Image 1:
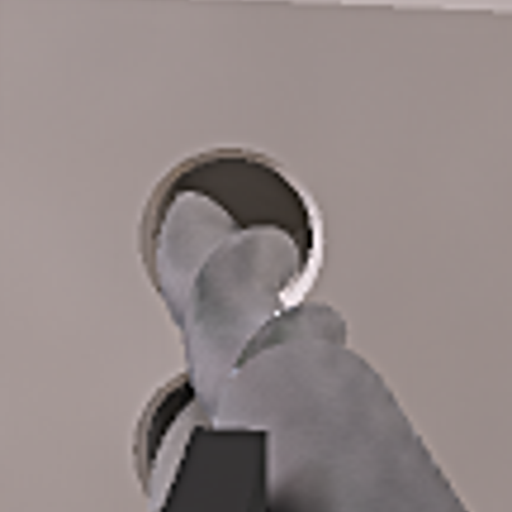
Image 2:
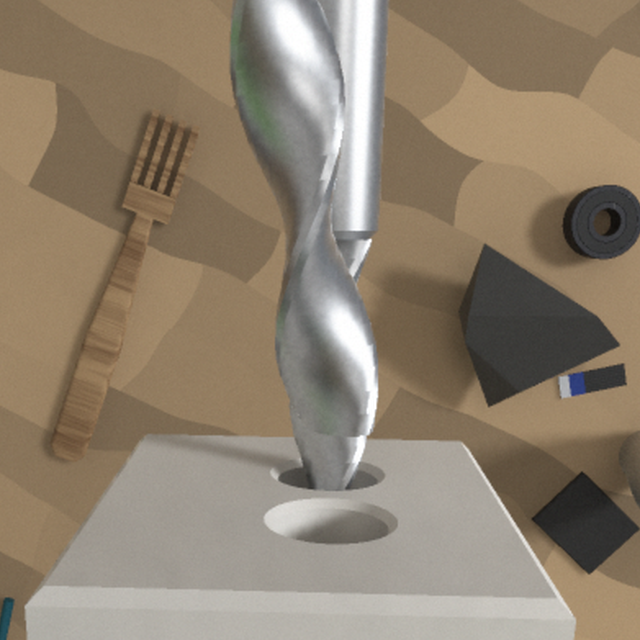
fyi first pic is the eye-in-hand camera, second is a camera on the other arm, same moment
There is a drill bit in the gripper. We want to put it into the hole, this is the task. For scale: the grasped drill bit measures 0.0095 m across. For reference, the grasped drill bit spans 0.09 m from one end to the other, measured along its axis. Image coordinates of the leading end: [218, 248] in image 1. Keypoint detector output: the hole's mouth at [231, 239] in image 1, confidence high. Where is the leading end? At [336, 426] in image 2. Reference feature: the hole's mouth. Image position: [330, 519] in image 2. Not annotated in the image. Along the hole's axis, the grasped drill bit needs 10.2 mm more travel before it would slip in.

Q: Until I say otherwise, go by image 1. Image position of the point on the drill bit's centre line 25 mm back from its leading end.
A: [254, 324]
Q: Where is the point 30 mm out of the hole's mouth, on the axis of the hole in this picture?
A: [194, 351]
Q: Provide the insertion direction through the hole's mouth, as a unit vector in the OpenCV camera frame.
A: [0.04, -0.18, 0.98]
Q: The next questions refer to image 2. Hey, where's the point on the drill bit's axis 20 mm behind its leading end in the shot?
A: [306, 215]
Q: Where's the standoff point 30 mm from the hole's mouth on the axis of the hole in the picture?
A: [341, 214]
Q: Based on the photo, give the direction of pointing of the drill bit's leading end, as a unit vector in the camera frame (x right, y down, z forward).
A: [0.15, 0.93, 0.34]
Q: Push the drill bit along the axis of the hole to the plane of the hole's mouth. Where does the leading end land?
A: [333, 525]
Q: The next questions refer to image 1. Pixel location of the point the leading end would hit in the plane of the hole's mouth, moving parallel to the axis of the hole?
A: [229, 215]
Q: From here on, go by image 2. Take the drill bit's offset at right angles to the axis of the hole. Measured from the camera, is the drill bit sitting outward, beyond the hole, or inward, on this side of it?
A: Inward
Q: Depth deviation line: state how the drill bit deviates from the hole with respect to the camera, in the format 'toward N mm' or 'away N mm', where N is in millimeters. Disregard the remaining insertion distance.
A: toward 1.8 mm
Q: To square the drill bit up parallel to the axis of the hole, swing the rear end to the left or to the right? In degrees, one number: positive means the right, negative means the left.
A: +10
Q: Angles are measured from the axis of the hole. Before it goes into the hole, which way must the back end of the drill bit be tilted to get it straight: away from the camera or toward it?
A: The back end must be tilted 4° away from the camera.
